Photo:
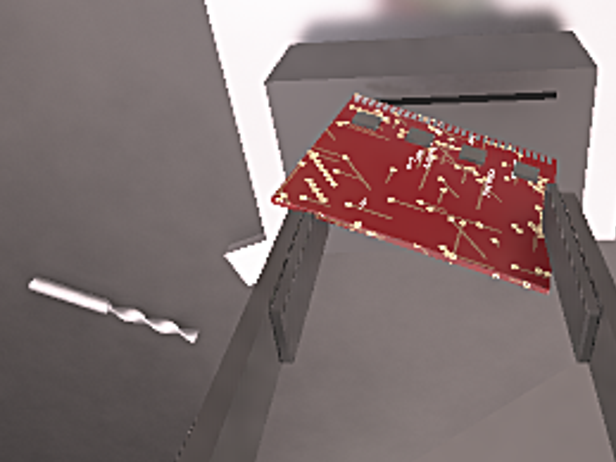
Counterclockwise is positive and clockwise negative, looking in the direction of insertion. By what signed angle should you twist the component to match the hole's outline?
+16.9°
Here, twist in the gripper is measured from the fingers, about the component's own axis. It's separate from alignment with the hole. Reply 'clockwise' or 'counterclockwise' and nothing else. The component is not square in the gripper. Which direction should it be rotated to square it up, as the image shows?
counterclockwise
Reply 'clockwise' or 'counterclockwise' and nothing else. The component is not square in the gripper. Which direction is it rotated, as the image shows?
clockwise
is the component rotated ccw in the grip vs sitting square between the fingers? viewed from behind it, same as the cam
no
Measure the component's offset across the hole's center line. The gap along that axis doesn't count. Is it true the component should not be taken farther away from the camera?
Yes
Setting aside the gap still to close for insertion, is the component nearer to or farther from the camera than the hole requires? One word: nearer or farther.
farther
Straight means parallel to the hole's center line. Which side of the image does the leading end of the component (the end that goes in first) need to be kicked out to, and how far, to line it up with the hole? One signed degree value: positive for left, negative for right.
11.4°
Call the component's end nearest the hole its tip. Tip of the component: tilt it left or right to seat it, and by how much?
Left by 11.4°
